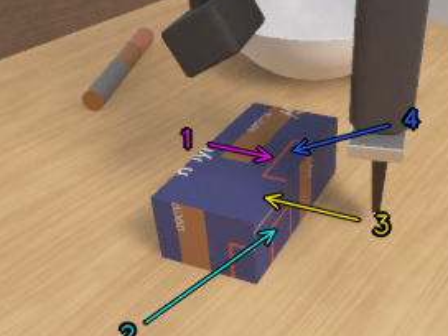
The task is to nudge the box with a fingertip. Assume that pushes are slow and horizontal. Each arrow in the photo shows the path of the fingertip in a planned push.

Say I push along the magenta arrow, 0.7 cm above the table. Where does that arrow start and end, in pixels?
From (209, 144) to (270, 157)

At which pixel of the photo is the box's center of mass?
(255, 183)

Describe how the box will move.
It slides, and turns clockwise by about 15° (seen from above).
